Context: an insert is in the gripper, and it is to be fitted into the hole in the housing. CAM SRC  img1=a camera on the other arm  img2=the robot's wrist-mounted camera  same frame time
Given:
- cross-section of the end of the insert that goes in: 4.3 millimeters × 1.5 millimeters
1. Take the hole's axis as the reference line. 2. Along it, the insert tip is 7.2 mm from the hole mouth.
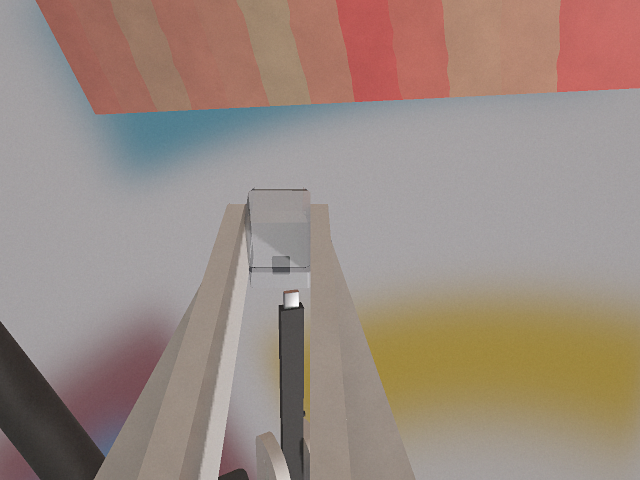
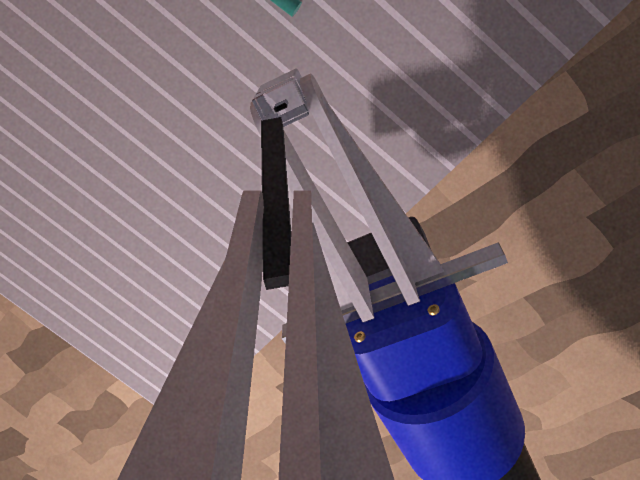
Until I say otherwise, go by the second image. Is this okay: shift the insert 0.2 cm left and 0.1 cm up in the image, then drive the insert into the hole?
No. That move goes the wrong way. Tilt the insert's rear end 6 deg left and 12 deg up in the image, pivoting on its tip. Roll it 16 deg counterclockwise, as seen from its rear end. Move the insert 0.2 cm right and 0.1 cm up in the image. Then guide it straight in.
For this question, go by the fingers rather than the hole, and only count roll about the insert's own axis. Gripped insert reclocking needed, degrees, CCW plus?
-9°
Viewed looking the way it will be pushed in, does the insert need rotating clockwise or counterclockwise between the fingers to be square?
clockwise
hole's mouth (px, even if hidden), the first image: [281, 272]
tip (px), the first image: [291, 291]
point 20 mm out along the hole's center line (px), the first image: [283, 322]
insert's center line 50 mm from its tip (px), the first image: [291, 429]
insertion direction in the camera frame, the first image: [0.01, -0.76, -0.64]
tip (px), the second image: [271, 116]
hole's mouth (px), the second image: [280, 107]
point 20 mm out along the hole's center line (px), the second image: [274, 123]
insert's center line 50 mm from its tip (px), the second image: [275, 204]
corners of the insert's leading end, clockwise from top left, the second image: [264, 115], [277, 112], [278, 117], [265, 119]
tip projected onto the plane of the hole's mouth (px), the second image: [274, 110]
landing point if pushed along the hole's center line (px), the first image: [290, 272]
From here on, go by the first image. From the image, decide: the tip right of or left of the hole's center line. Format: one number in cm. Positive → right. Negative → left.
0.2
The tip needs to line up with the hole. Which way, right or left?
left
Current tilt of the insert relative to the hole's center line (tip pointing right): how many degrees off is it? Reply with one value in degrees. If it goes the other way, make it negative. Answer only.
1
